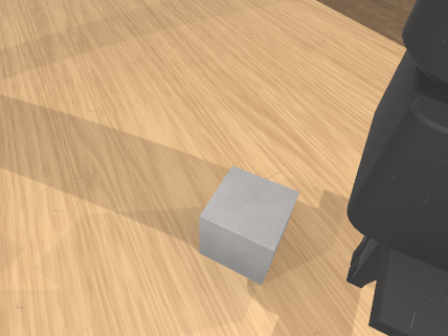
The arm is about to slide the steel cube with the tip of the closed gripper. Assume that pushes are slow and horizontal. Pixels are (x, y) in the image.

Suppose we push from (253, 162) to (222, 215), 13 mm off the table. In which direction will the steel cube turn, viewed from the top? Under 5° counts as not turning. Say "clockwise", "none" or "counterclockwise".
counterclockwise
